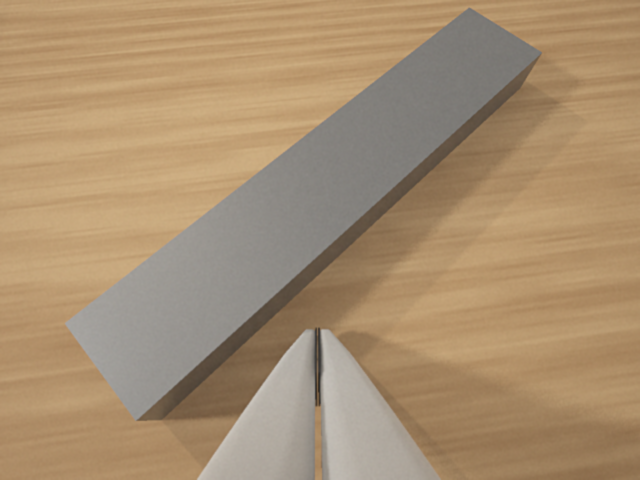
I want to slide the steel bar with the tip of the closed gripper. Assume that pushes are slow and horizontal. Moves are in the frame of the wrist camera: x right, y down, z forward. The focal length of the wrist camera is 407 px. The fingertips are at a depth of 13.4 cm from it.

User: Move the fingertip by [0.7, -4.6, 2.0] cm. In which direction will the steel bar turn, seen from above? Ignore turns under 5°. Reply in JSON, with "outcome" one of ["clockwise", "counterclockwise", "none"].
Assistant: {"outcome": "clockwise"}

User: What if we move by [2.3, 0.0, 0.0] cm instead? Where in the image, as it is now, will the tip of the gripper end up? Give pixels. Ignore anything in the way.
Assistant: [388, 342]

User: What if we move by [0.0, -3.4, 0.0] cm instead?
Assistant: [317, 238]

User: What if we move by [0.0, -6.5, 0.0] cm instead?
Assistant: [317, 144]

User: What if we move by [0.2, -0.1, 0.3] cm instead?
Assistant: [325, 338]
